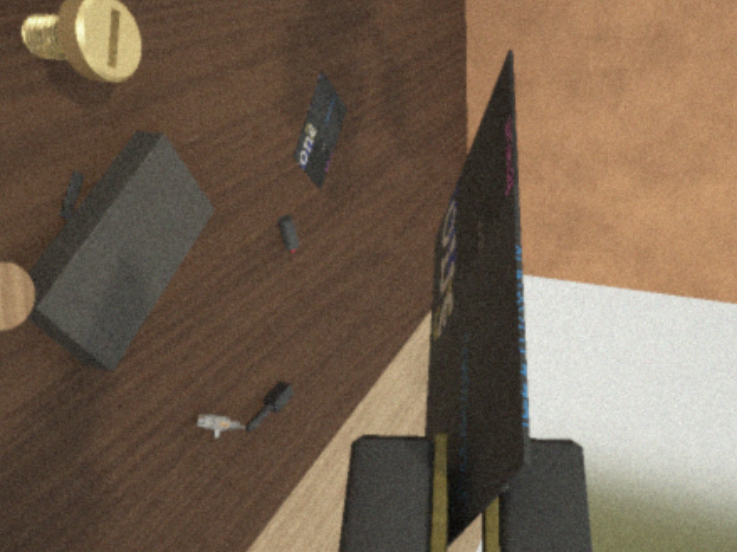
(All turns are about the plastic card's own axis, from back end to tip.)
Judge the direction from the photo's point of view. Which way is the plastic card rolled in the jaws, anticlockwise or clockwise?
Clockwise
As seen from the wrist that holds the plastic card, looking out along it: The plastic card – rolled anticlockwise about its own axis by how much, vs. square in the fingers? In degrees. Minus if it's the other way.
-17
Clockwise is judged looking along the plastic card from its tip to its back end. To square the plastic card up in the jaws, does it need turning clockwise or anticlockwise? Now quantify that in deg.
Clockwise, 17 degrees
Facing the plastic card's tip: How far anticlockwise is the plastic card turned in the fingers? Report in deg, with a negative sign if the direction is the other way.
17
